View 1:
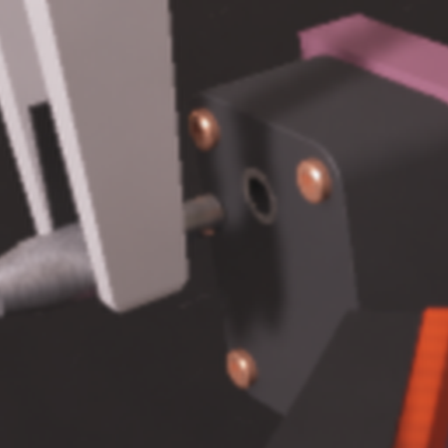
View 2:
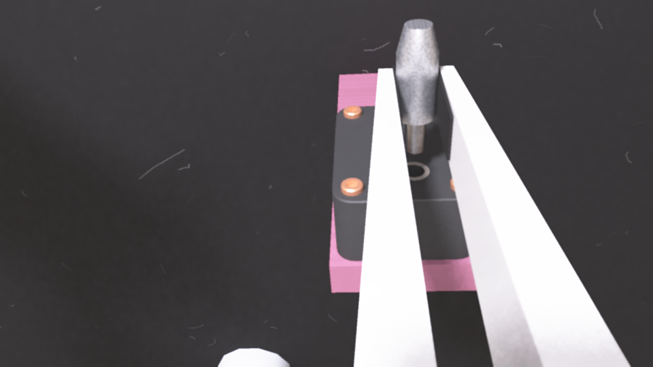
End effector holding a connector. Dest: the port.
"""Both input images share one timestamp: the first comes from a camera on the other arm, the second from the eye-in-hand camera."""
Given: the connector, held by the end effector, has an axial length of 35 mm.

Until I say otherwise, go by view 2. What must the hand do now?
It's lined up and straight, so push it straight in.
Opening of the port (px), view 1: (259, 195)
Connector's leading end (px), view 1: (219, 210)
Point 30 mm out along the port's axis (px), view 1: (72, 263)
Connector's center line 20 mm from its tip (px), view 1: (93, 255)
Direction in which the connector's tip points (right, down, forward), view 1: [0.72, -0.33, 0.61]
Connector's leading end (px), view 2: (414, 150)
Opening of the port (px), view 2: (413, 171)
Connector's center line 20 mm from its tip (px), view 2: (416, 83)
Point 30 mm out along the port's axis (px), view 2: (417, 71)
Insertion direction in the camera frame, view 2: [0.07, 0.80, 0.60]
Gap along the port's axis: 6.8 mm
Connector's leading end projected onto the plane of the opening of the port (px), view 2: (413, 171)
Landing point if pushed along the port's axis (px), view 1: (259, 195)
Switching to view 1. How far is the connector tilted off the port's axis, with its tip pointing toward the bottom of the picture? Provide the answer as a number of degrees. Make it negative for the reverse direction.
0
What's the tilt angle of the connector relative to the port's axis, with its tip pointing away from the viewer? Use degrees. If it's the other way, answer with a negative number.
0
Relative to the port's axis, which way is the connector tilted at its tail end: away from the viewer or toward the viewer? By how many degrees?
0°
